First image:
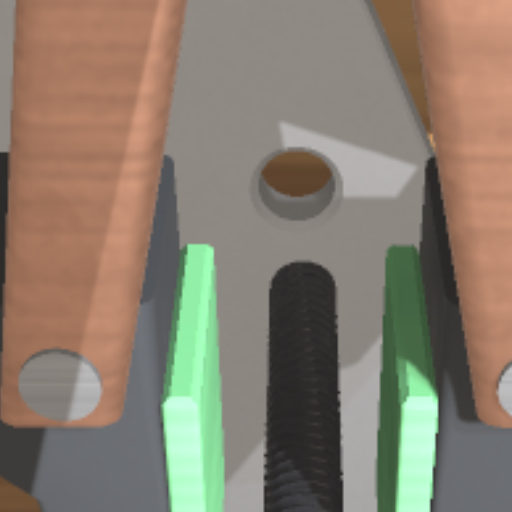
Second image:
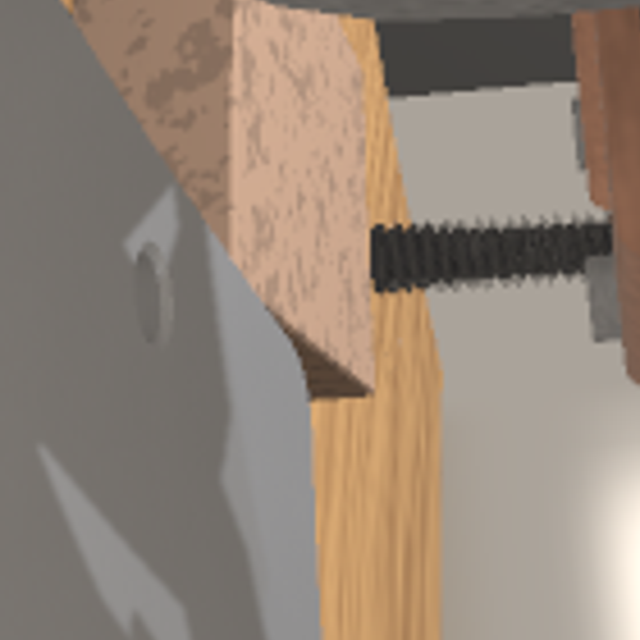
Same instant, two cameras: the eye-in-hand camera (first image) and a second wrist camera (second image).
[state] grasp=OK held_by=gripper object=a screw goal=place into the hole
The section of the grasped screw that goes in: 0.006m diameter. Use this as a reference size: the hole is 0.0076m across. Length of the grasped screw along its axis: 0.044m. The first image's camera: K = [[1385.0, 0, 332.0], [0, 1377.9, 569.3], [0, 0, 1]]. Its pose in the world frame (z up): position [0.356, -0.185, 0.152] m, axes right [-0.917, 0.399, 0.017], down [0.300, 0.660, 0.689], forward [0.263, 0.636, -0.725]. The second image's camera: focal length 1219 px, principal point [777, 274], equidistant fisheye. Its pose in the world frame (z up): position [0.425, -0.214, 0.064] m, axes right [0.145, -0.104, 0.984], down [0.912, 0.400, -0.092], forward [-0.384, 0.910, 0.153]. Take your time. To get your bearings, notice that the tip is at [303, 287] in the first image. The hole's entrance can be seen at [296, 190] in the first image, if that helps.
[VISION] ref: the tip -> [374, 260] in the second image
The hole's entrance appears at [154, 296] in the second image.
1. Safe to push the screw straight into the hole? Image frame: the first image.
No. Tilt the screw's back end 3 deg toward the viewer, pivoting on its tip. Shift the screw 0.6 mm to the left and 1.1 mm away from the viewer. Then guide it straight in.
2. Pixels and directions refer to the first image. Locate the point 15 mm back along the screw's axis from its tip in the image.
[303, 395]
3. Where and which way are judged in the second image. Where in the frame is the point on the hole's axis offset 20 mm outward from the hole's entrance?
[382, 274]
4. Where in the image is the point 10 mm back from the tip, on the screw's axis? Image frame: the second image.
[496, 253]
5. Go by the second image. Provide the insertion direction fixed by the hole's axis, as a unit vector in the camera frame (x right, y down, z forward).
[-0.98, 0.09, -0.15]
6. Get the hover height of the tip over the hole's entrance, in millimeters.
19.4
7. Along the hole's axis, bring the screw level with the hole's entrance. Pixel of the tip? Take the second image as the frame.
[152, 282]
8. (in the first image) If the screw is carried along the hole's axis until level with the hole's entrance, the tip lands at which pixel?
[302, 180]
